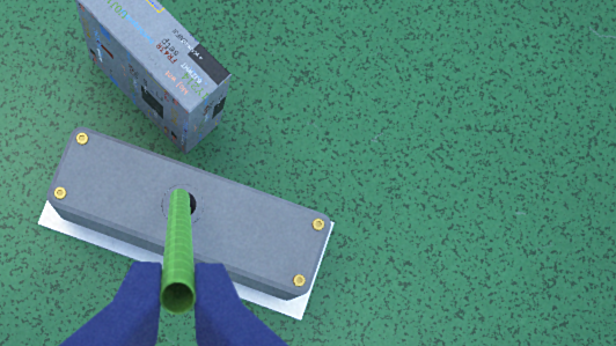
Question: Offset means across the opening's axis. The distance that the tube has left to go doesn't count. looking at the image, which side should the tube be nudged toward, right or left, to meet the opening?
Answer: right
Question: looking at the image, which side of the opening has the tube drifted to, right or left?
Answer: left
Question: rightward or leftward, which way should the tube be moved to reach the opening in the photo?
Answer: rightward
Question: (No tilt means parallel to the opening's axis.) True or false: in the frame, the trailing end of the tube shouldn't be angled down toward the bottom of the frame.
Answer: True
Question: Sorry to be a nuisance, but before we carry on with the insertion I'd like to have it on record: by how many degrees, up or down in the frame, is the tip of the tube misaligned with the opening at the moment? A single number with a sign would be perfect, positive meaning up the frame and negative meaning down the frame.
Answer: +20.7°
